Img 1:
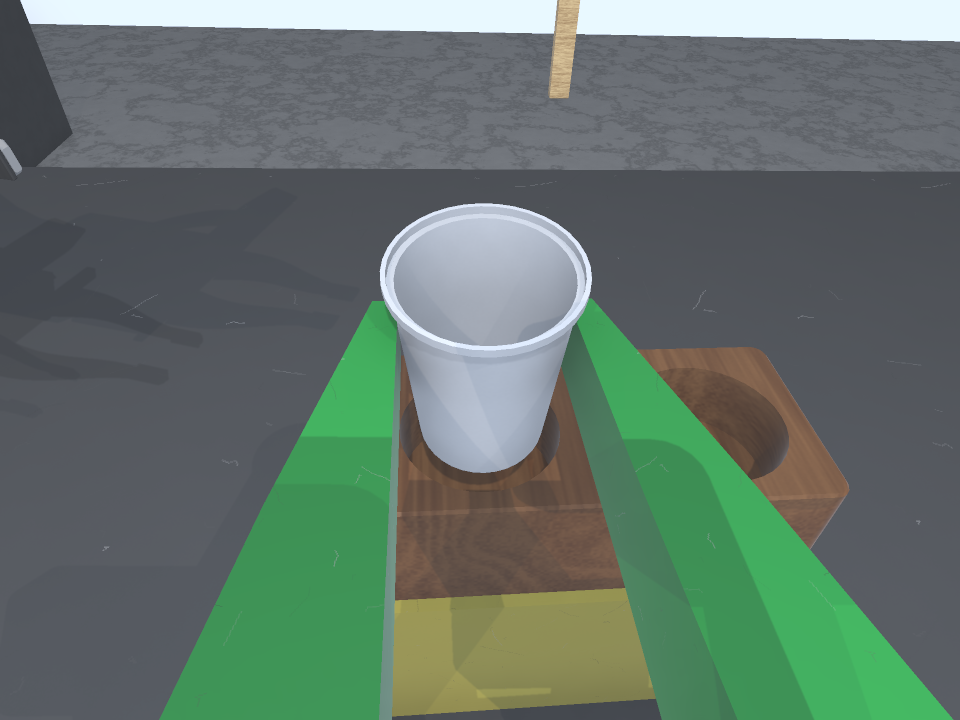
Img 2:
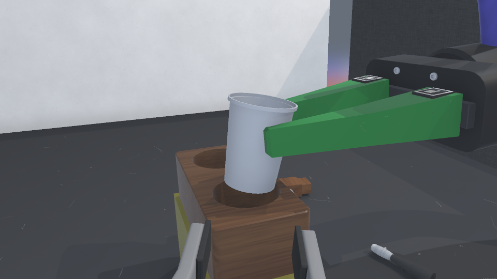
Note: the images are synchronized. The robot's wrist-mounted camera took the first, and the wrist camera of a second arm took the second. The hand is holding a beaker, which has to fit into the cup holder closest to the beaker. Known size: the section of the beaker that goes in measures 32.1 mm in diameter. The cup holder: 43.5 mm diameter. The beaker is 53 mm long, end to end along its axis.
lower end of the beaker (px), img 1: [481, 418]
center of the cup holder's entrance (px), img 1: [479, 427]
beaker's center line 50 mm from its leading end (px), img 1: [485, 280]
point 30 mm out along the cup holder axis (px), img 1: [483, 341]
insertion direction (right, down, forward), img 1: [-0.03, 0.76, 0.65]
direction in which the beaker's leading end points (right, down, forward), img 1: [-0.02, 0.63, 0.78]
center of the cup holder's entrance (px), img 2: [246, 191]
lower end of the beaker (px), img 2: [249, 182]
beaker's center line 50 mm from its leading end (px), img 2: [262, 105]
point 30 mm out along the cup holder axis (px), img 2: [244, 146]
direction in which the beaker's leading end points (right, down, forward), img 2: [-0.15, 0.95, 0.28]
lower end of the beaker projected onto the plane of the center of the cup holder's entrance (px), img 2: [249, 190]
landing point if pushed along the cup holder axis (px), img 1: [480, 433]
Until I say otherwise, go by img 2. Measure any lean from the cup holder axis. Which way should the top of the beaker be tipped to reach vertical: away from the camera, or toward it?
toward
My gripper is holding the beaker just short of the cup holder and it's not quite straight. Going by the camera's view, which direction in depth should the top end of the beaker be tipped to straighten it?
Toward the camera
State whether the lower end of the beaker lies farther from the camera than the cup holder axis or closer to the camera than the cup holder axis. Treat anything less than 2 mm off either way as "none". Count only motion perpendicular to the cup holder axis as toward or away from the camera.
none
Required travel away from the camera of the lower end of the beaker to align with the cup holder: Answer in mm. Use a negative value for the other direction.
-1
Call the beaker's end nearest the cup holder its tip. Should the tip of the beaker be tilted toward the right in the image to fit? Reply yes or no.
yes
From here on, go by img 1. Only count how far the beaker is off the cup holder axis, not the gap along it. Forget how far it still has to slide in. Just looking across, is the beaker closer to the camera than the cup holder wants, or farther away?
closer
